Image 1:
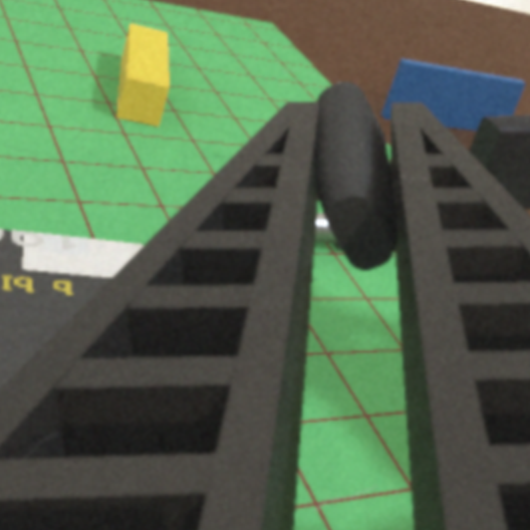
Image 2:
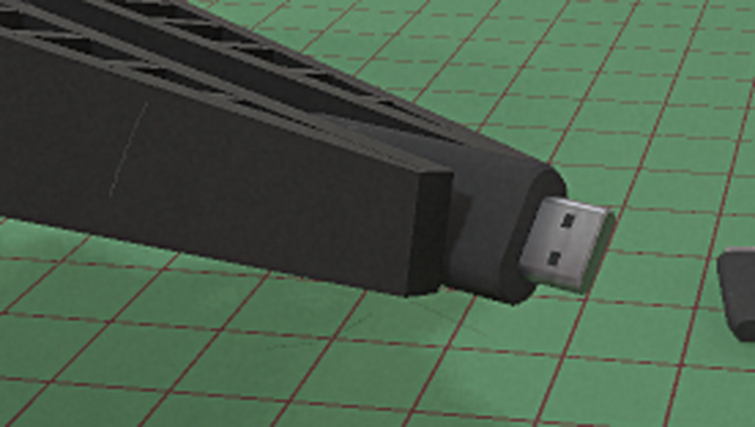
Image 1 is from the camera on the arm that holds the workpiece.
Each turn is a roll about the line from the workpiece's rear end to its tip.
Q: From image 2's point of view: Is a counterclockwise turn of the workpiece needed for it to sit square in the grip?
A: Yes
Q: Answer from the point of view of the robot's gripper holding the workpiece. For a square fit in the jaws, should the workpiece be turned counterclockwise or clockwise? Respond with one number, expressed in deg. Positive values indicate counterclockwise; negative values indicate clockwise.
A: -26
